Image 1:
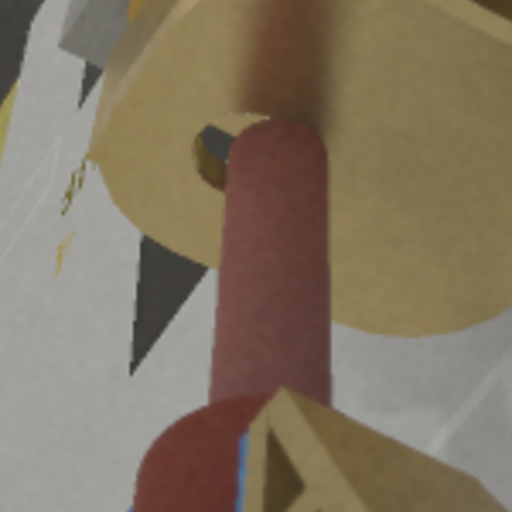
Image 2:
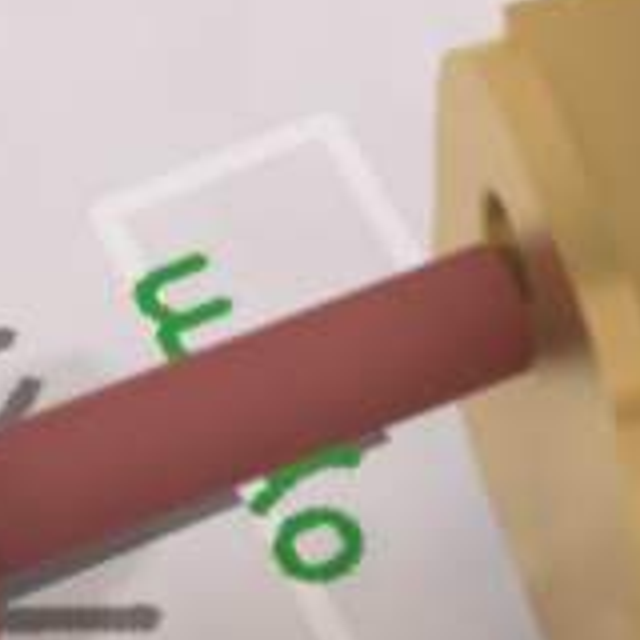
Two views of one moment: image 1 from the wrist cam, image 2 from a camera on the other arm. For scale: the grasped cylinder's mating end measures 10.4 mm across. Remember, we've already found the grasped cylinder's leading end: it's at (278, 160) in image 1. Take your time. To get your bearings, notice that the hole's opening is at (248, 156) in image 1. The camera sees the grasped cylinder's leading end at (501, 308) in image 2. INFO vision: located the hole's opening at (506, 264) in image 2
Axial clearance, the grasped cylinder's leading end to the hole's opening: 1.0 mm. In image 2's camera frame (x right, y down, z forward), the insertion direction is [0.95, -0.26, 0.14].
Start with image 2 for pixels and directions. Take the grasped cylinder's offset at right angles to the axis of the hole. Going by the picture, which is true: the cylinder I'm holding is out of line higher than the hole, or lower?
lower
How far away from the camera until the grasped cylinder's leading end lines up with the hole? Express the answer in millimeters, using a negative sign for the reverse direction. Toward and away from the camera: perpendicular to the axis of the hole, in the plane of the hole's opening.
-1
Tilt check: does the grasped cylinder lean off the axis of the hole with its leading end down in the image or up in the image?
Up
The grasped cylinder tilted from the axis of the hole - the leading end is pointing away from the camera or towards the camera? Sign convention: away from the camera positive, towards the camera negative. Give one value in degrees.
+7
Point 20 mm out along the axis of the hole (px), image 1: (233, 305)
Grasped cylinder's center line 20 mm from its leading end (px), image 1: (274, 284)
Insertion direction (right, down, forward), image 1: [0.03, -0.57, 0.82]
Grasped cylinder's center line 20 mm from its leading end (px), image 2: (260, 402)
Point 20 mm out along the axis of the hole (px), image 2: (248, 332)
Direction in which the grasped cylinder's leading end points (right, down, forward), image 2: [0.90, -0.36, 0.26]
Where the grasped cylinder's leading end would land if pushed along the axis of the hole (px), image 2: (514, 304)
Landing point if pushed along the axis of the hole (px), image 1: (279, 153)
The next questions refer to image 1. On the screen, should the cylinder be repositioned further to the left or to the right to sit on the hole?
It should be repositioned further to the left.
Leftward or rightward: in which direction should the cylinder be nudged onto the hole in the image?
Leftward
